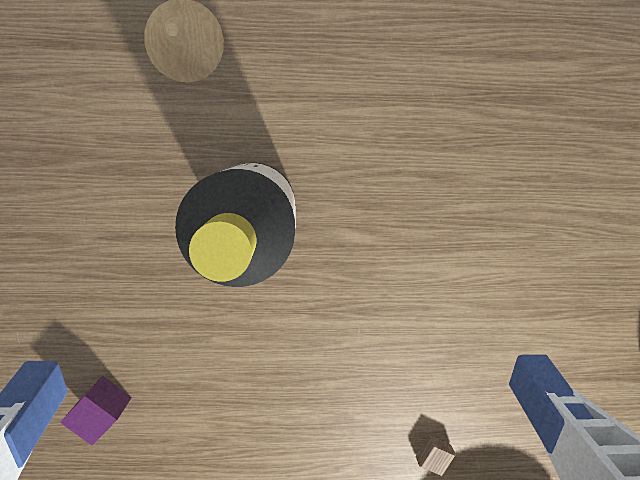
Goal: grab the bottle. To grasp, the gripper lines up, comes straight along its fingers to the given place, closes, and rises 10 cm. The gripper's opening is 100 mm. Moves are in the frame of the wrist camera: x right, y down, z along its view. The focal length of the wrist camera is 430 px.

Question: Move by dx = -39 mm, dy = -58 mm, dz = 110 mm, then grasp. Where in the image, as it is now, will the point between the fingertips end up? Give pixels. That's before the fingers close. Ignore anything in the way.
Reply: (226, 181)

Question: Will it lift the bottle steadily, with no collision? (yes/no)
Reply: no
